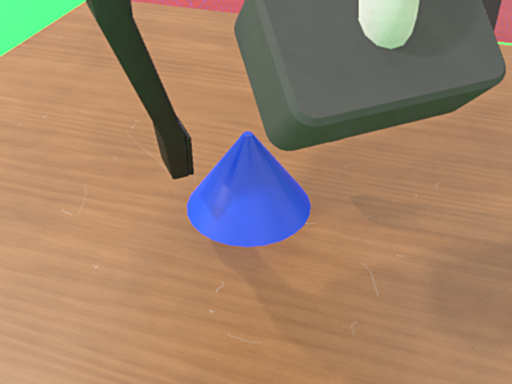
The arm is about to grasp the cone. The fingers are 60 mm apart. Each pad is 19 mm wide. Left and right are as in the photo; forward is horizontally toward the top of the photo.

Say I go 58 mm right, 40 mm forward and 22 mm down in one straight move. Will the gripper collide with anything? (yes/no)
yes
